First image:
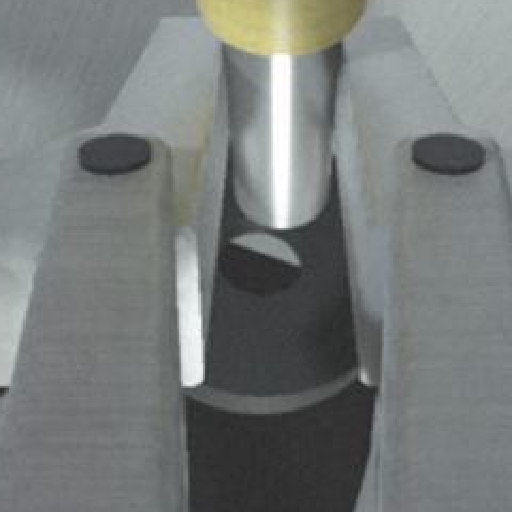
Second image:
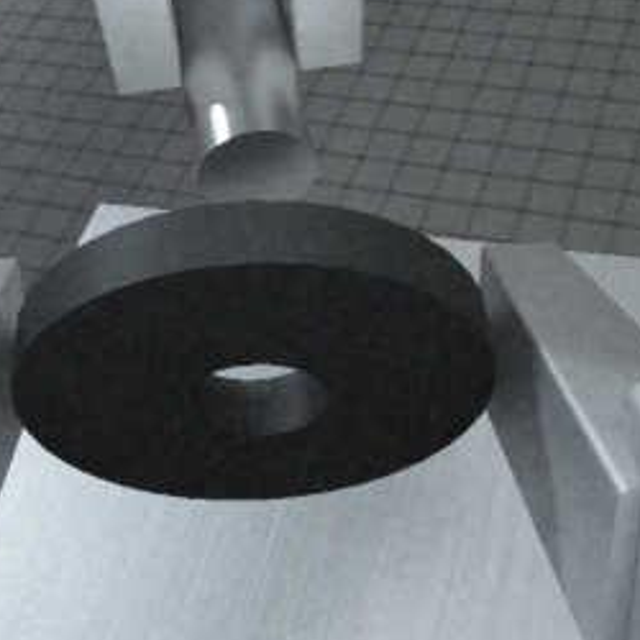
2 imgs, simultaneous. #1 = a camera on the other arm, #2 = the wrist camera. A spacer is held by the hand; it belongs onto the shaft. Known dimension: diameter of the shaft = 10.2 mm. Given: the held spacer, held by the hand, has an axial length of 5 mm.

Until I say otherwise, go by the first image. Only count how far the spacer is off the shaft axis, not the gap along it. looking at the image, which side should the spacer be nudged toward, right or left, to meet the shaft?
right
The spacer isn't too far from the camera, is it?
Yes, it is.
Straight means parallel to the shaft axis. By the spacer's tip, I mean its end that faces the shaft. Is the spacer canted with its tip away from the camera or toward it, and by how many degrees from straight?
Tip toward the camera, 3°
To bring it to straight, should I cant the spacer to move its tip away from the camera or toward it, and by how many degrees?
Tip away from the camera, 3°
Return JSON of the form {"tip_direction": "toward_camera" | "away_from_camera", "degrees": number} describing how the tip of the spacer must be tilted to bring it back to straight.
{"tip_direction": "away_from_camera", "degrees": 3}
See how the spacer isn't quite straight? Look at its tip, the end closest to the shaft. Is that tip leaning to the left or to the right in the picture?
Right
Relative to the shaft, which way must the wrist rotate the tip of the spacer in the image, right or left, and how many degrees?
Left, 5 degrees
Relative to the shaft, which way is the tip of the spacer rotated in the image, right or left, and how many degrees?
Right, 5 degrees
